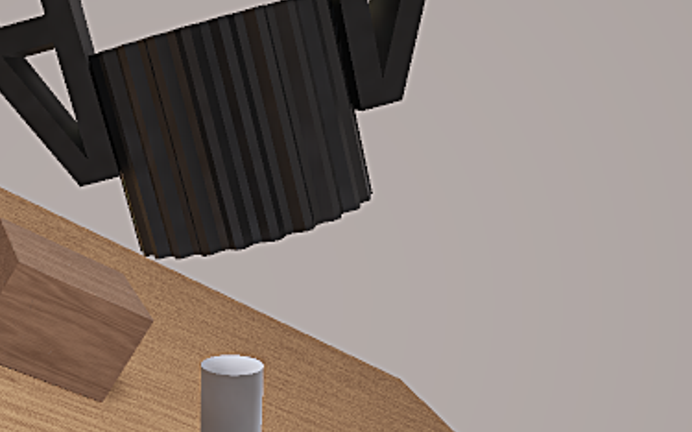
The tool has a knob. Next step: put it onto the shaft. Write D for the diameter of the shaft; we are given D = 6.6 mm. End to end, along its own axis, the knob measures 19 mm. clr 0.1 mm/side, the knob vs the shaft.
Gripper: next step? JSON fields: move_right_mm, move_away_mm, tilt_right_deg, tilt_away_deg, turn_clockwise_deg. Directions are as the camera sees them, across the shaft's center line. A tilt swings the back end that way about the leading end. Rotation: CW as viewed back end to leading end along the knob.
{"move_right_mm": -1.9, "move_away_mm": 4.2, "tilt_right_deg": 15, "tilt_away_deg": 1, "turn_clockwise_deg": 0}
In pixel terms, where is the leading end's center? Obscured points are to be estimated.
(254,220)
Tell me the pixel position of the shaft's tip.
(232,364)
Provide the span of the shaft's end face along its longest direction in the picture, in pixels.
62
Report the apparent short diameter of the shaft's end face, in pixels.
20
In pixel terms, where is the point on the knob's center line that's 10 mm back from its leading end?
(229,119)
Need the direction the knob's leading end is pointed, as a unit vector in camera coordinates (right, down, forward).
[0.26, 0.93, 0.25]
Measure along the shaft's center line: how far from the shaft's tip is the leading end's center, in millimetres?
16 mm
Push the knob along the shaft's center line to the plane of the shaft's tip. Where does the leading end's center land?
(250,378)
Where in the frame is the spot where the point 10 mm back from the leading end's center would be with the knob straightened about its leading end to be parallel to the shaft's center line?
(257,115)
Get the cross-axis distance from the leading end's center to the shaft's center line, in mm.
5
